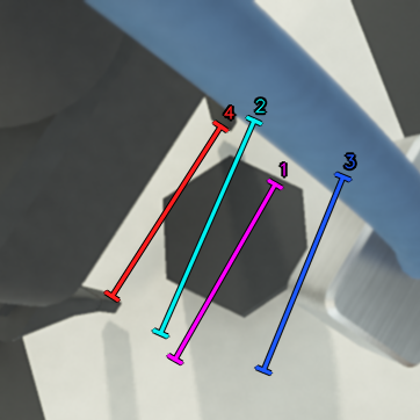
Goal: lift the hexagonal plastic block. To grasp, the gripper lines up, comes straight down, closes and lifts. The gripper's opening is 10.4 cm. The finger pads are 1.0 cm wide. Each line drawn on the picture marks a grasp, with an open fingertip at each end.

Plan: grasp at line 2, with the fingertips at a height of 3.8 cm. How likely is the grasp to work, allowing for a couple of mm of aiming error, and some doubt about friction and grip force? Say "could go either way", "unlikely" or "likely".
unlikely
